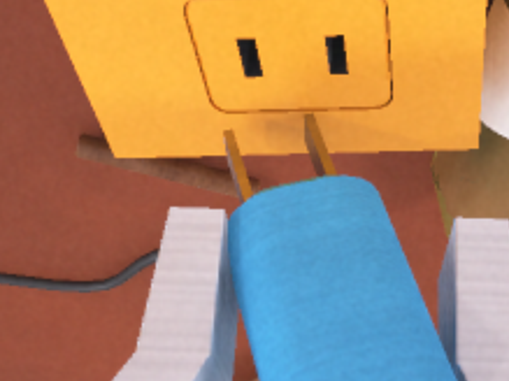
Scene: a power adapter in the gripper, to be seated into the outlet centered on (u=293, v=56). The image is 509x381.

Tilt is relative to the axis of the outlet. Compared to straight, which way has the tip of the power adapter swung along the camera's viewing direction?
Away from the camera
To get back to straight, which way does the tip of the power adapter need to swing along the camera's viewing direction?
Toward the camera
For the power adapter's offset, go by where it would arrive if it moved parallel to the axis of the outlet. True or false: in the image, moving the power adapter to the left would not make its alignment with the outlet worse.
False
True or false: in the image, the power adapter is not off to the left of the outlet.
False
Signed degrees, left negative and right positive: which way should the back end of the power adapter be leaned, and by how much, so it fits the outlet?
-18°
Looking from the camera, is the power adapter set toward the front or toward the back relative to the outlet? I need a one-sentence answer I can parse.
It is set toward the back.
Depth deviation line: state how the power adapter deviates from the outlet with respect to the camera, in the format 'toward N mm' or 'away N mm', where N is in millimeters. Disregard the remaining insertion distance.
away 14.7 mm
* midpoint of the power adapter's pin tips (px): x=269, y=134
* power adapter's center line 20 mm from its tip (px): x=302, y=231
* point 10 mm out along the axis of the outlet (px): x=288, y=107
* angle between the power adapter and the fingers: 23°
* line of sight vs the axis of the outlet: 43°
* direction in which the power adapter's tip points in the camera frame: [-0.30, -0.77, 0.56]
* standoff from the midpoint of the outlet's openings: 2.4 mm
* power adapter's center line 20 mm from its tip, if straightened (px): x=257, y=237
